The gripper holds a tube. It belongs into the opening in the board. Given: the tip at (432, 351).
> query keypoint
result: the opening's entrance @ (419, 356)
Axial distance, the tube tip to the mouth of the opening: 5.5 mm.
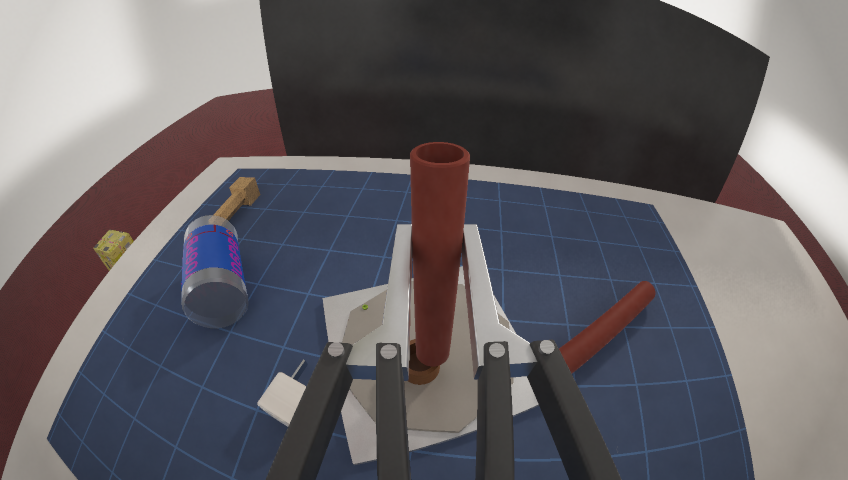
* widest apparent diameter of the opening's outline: 33 px
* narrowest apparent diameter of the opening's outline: 29 px
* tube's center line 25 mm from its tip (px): (433, 328)
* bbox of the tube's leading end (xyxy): [416, 338, 449, 366]
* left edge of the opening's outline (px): (403, 356)
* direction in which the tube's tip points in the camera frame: [0.00, 0.77, 0.64]
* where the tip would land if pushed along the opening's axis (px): (432, 356)
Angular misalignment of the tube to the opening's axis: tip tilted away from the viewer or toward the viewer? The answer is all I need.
toward
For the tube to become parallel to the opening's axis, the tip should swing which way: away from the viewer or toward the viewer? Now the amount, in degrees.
2 degrees away
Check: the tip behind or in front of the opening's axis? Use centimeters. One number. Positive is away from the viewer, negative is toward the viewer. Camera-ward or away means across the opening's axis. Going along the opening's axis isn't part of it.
+0.05
